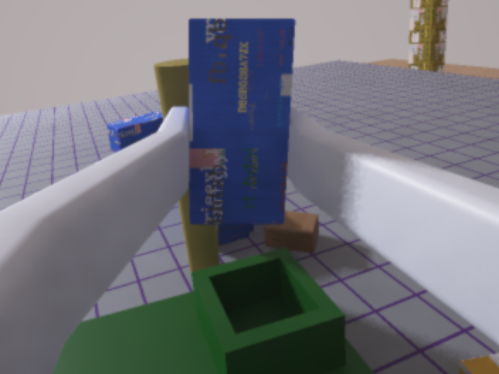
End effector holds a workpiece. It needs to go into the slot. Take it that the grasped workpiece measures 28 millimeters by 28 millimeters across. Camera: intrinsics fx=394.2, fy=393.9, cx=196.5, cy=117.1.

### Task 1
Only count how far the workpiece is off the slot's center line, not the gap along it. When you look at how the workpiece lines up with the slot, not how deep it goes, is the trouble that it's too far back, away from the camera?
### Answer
No

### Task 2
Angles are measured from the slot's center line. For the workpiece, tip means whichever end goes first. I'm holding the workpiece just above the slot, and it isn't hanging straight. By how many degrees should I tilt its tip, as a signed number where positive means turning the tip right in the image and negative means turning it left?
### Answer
6°

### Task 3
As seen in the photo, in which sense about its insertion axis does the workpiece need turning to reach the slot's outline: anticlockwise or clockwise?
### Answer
anticlockwise

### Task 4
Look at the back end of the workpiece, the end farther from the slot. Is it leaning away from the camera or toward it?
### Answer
Away

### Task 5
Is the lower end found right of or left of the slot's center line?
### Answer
Left

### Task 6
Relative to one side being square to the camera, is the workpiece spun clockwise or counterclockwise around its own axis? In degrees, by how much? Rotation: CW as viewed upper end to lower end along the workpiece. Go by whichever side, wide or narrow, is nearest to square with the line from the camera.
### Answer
6 deg counterclockwise

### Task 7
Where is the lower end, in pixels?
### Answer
[232, 204]

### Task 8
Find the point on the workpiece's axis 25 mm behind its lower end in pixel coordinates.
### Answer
[234, 131]

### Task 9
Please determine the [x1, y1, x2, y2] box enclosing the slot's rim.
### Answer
[208, 257, 320, 334]

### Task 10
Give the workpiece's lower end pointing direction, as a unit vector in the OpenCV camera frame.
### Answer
[0.00, 0.97, 0.23]

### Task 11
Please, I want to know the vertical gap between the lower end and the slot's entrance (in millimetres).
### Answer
36.4

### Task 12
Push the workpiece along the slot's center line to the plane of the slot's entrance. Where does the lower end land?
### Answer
[240, 297]
